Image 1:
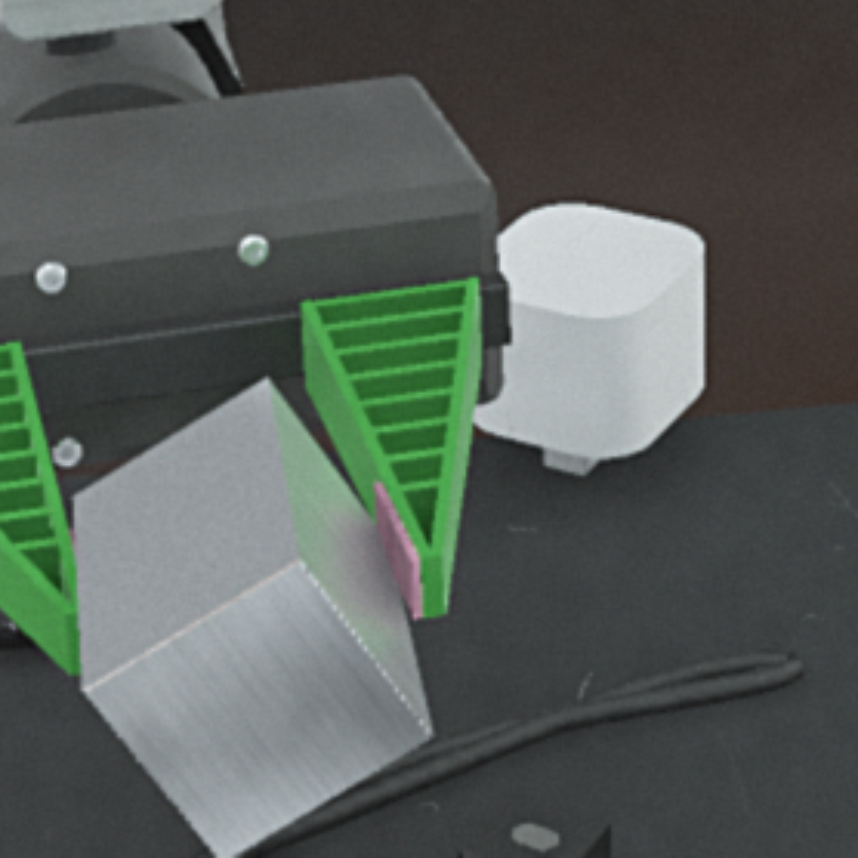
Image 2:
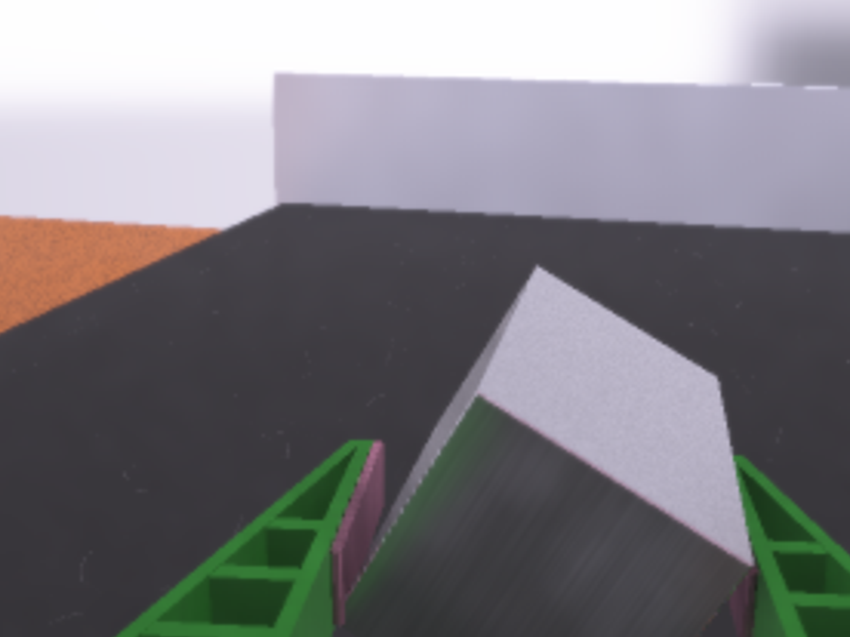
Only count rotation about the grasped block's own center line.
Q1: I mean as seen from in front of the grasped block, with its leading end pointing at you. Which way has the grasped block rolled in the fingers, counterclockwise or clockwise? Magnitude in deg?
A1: 30° counterclockwise
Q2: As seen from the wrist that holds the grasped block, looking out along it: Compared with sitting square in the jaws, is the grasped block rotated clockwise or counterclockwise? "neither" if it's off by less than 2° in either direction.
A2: Clockwise
